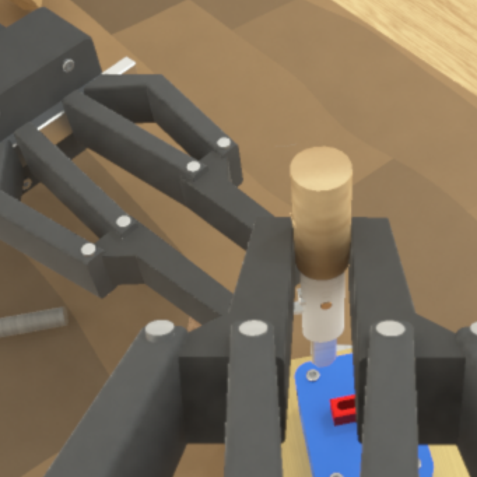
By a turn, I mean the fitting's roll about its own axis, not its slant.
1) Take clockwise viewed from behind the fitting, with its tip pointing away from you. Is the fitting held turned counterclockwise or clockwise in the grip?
Counterclockwise

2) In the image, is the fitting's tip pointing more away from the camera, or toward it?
Away

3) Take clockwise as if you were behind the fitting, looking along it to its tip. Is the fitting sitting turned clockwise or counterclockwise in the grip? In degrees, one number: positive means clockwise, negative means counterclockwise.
-12

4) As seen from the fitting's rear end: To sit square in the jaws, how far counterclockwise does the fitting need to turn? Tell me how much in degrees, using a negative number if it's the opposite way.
-12
